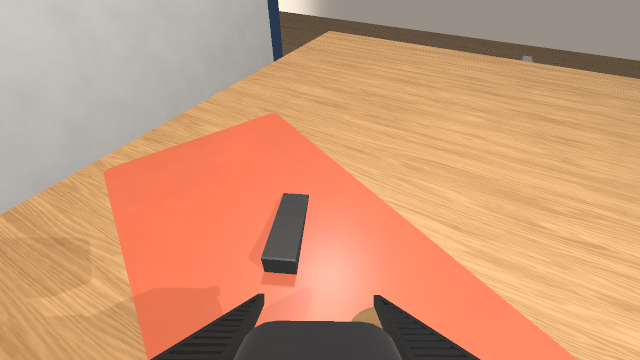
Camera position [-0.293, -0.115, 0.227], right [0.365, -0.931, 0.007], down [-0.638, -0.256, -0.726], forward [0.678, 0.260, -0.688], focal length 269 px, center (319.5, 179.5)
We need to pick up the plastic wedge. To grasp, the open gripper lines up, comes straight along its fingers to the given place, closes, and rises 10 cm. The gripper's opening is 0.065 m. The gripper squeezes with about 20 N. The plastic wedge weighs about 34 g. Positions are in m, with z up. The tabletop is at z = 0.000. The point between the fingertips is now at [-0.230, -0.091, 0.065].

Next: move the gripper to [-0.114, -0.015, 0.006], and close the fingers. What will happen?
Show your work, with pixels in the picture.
Open fingertips: [264, 198] and [322, 199]
Their height above the table: 0.006 m
Way in: clear.
The fingers overlap it by 0.005 m from their tips.
Width at the pads: 0.029 m
Once gripped, the pads press on it about 5° from head-on.
Weight: about 34 g
Center of mass: [286, 235]
The pads can hold that.
Answer: It's held firmly, and lifts cleanly.

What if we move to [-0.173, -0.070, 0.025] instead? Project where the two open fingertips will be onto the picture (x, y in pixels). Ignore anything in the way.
[282, 247] and [357, 248]

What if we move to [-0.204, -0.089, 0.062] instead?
[281, 263] and [378, 264]
